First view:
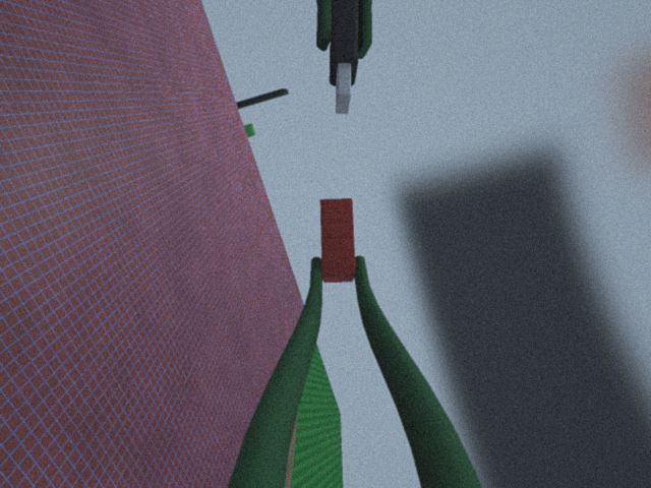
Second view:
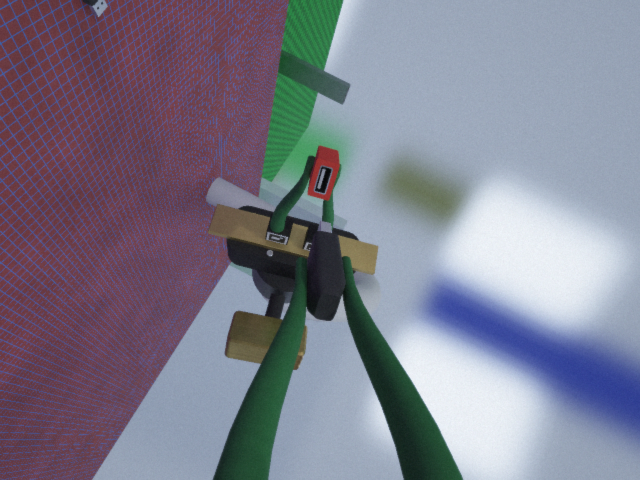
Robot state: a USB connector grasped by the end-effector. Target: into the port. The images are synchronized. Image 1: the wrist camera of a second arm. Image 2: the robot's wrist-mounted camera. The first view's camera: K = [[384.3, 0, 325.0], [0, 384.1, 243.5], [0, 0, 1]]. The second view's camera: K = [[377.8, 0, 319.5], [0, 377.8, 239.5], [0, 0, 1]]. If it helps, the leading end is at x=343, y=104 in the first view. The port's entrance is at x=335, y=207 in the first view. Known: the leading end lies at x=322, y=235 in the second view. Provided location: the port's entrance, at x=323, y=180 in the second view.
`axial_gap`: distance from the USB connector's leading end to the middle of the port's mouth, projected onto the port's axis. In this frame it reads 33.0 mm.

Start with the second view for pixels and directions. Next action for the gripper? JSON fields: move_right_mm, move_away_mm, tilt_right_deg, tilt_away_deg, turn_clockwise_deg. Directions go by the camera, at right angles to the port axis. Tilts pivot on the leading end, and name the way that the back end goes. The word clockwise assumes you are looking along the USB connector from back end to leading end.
{"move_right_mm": -0.5, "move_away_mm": -12.0, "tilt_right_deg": -3, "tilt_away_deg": 0, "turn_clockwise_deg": 2}

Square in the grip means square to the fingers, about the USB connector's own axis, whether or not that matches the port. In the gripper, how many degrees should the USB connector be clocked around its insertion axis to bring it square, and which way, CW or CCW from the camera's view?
14° CCW

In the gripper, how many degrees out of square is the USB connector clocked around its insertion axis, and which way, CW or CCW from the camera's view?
14° CW
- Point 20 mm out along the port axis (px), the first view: x=334, y=154
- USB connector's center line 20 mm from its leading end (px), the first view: x=343, y=54
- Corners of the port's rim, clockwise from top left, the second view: x=321, y=166, x=331, y=169, x=324, y=193, x=314, y=190
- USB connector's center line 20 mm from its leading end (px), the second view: x=323, y=260
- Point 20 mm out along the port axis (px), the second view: x=322, y=195
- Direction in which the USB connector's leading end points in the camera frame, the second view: [-0.02, -0.46, 0.89]
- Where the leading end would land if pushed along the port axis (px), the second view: x=323, y=204
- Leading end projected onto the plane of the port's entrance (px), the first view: x=346, y=195
